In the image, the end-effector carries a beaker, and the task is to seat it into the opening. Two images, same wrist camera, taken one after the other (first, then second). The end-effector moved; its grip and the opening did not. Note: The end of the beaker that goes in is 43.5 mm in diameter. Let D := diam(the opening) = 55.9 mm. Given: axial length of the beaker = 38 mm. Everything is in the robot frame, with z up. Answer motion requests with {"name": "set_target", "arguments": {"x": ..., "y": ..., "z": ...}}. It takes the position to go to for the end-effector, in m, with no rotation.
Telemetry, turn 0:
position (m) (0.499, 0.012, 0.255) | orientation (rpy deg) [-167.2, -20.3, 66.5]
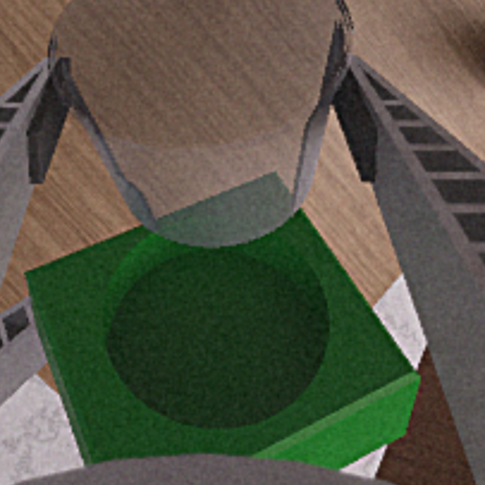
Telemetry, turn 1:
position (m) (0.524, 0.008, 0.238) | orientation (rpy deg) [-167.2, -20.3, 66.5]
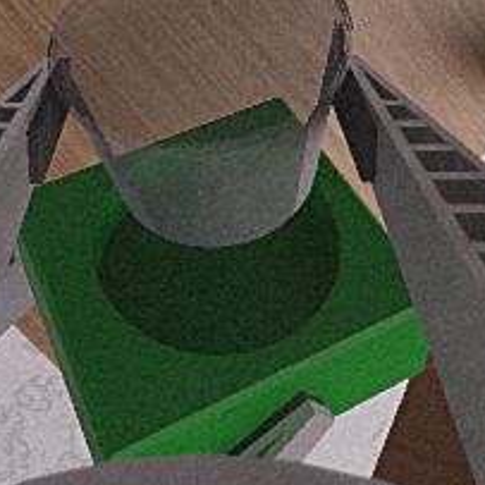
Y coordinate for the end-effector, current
0.008 m
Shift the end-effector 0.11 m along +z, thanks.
{"name": "set_target", "arguments": {"x": 0.524, "y": 0.008, "z": 0.348}}
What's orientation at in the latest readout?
[-167.2, -20.3, 66.5]
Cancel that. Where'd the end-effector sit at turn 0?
(0.499, 0.012, 0.255)
